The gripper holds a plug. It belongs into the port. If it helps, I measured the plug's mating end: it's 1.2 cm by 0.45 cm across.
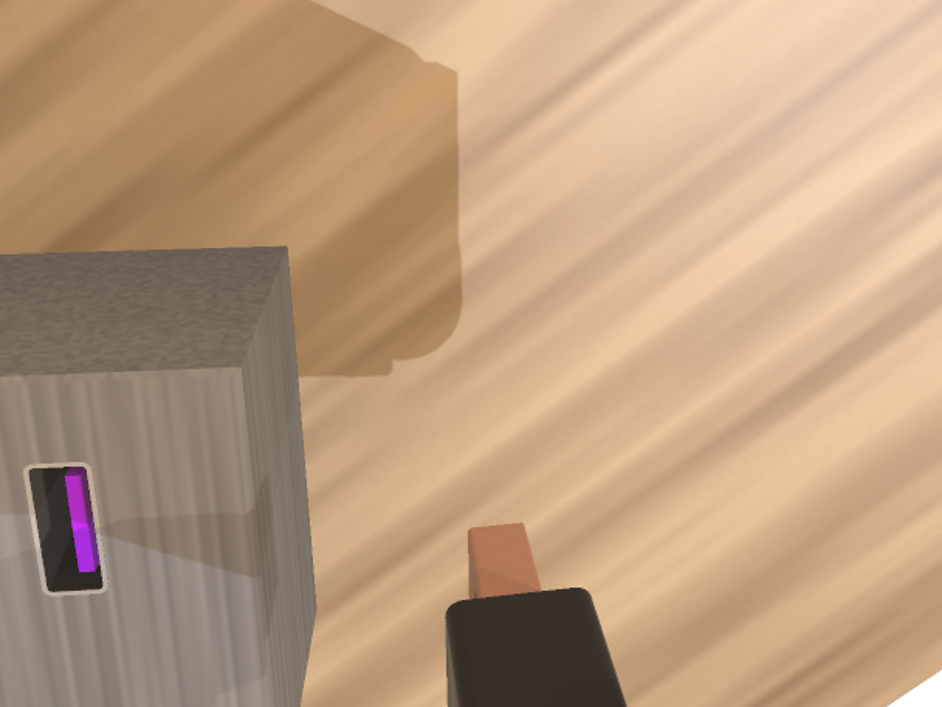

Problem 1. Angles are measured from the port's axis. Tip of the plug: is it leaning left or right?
Left.
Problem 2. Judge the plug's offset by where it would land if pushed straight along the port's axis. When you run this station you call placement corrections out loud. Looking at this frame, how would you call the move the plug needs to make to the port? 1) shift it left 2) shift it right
1
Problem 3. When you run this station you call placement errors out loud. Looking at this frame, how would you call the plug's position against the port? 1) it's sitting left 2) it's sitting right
2
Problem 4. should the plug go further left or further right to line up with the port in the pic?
further left
